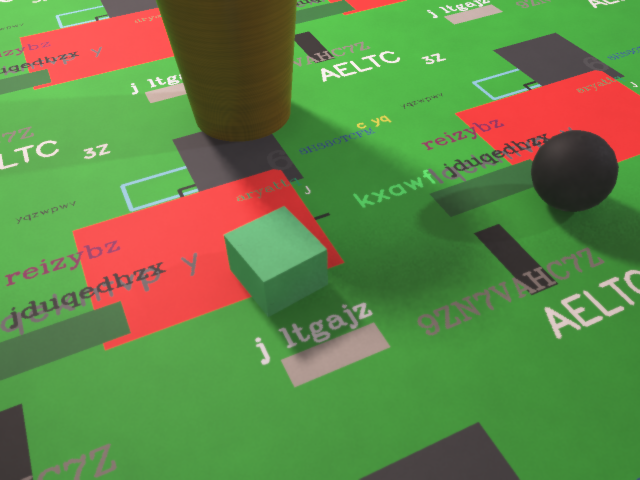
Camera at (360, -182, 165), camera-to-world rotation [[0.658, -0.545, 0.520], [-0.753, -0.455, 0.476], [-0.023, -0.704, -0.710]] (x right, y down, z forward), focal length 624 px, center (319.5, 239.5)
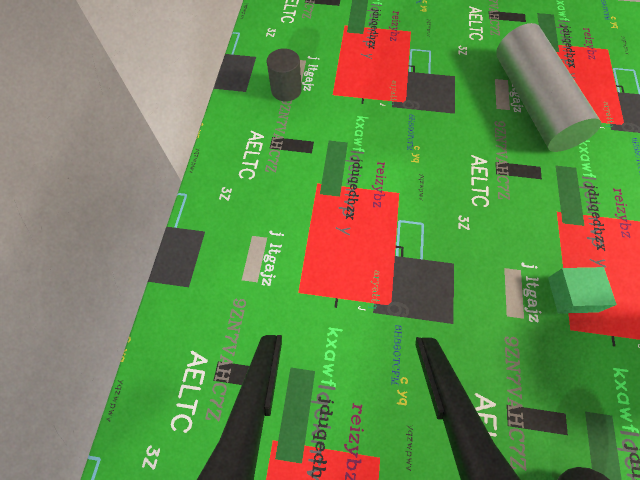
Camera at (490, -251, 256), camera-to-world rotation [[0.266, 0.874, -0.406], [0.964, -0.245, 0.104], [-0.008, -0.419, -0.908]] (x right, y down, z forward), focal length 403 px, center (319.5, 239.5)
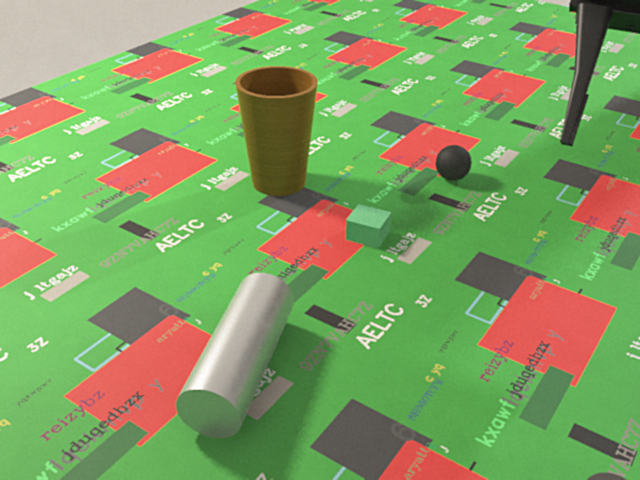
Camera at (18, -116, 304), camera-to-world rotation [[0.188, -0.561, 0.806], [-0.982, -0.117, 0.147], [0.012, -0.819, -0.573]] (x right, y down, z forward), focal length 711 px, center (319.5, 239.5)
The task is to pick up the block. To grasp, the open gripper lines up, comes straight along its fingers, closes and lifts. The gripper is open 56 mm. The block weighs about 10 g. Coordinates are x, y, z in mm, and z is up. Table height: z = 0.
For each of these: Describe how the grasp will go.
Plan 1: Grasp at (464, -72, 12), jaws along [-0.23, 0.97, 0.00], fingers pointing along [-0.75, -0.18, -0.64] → A finger hits the cup on the way in.
